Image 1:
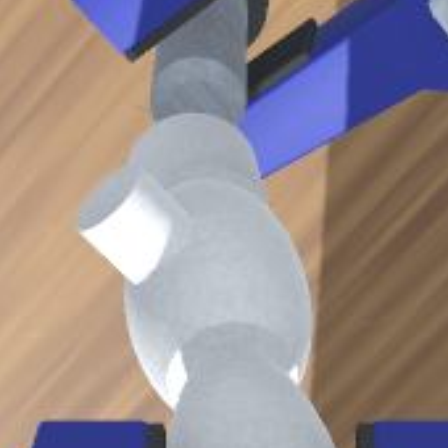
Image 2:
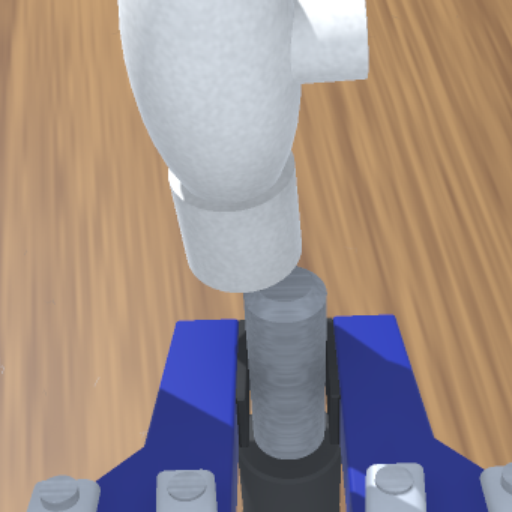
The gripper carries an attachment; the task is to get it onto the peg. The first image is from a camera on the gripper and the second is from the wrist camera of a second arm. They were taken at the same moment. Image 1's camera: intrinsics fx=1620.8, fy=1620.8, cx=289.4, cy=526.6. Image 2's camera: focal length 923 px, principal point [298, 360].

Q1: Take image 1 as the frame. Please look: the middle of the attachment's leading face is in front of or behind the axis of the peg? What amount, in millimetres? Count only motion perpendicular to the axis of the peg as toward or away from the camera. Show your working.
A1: Image 1: leading end at [191, 174], peg at [197, 110]
Image 2: leading end at [244, 250], peg at [284, 282]
Let g be the gap along the axis, d the offset away from image 1's camera, and s the offset to the right in image 1
s ≈ -0.1 mm
In image 1 it looks 7.7 mm out along the axis: 0.41 g + 0.91 d = 7.7
In image 2 it looks 4.7 mm out along the axis: 0.74 g + 0.48 d - 0.48 s = 4.7
Solving: g = 1.1 mm, d = 8.0 mm
Answer: 8.0 mm behind
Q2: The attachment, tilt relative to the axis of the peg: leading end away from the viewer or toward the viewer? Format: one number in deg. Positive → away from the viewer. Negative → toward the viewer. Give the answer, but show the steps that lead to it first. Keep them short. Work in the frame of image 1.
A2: If it were straight, the attachment would be seen about 26° from end-on
It's seen about 25° from end-on
Its back end leans 26 - 25 = 1° toward the viewer, so its leading end points away from the viewer
Answer: 1
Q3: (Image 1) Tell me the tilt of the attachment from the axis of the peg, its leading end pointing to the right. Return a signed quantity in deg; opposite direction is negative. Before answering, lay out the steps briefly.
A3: Leading end at [191, 174]
50 mm back along its center line: [234, 389]
If it were straight, that would be at [175, 402]
The difference has a component of 57.8 px to the right
At about 10.14 px/mm, that's 57.8 / 10.14 = 5.7 mm
Its back end leans asin(5.7 / 50) = 7° that way, so its leading end points to the left
Answer: -7
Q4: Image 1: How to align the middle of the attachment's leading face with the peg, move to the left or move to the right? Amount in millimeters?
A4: 0.1 mm right
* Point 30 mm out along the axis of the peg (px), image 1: [189, 228]
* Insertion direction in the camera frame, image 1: [-0.02, -0.62, 0.78]
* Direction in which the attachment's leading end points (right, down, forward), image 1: [-0.13, -0.60, 0.79]
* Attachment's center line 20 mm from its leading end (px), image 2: [226, 139]
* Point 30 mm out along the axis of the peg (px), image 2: [279, 87]
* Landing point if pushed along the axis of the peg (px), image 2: [245, 256]
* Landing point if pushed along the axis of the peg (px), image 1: [192, 170]
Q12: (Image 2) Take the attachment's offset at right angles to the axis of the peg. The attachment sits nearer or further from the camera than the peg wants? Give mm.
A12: Further, 5.9 mm.
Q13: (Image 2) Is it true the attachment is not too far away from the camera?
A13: No
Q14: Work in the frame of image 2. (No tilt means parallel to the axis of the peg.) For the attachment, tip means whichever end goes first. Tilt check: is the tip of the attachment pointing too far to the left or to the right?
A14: right
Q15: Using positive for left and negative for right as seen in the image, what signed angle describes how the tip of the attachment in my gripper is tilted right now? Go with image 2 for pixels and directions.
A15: -3°
